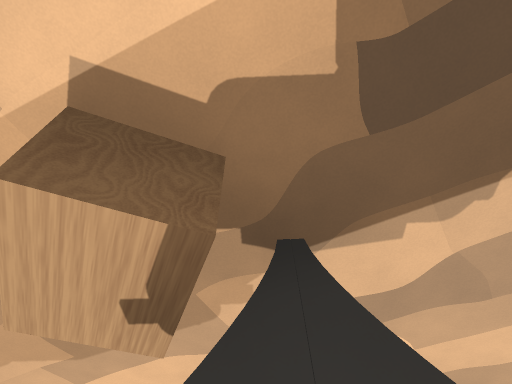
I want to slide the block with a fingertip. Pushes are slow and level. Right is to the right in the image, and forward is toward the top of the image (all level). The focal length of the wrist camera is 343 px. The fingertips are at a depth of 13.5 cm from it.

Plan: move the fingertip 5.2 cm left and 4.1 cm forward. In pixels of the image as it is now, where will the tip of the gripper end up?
(135, 166)

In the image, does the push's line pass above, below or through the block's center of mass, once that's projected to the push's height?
Above it

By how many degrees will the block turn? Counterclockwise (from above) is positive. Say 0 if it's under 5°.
27
